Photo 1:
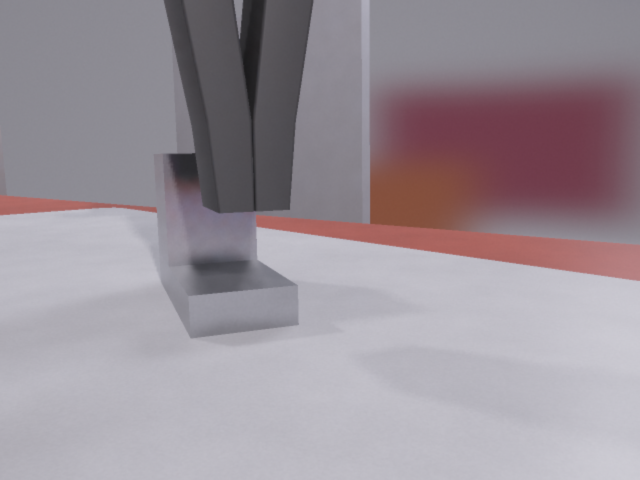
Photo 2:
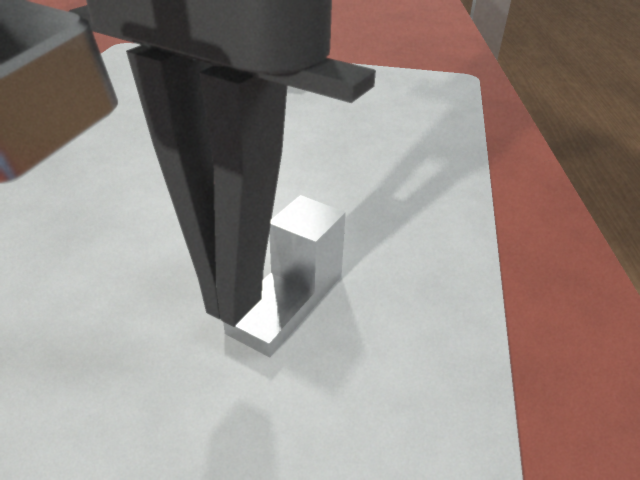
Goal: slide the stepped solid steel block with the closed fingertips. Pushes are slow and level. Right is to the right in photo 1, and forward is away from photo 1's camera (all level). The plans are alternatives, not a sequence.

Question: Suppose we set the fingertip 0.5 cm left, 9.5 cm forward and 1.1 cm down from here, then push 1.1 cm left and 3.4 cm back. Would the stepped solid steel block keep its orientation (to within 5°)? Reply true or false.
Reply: false

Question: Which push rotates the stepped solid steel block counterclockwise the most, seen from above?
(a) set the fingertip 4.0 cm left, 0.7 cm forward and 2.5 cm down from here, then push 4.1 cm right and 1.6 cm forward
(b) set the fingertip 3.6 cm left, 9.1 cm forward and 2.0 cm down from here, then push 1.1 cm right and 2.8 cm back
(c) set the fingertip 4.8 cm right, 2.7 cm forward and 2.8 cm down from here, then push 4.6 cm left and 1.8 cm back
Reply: (a)

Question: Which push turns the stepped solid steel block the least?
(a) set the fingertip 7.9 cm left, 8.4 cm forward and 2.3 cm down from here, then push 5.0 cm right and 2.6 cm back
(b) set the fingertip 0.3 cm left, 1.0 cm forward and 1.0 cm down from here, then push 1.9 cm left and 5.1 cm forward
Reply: (b)

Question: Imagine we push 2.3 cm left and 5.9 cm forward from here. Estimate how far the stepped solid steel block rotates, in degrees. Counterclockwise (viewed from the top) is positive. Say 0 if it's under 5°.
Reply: 0

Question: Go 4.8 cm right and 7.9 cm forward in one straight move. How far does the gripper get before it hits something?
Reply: All the way

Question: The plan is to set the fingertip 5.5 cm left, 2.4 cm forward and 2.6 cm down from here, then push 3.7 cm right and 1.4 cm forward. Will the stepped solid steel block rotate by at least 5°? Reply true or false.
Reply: true

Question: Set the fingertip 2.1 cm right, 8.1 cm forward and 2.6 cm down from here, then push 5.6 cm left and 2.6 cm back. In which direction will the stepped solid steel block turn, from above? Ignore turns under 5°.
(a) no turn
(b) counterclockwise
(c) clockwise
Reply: b

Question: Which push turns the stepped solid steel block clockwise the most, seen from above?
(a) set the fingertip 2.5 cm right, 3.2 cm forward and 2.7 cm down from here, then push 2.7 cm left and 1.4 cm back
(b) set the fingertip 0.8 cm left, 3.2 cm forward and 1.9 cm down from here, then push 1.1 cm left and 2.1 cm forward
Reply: (a)

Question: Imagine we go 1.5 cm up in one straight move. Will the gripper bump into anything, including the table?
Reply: No
